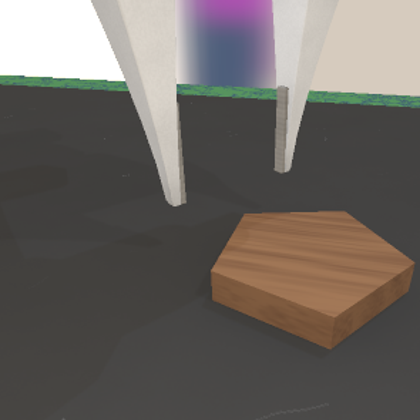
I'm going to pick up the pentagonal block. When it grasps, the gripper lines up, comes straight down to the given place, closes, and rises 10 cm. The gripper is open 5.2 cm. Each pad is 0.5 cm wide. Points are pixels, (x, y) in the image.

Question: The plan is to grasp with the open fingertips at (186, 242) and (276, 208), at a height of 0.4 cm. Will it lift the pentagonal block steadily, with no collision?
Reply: No.
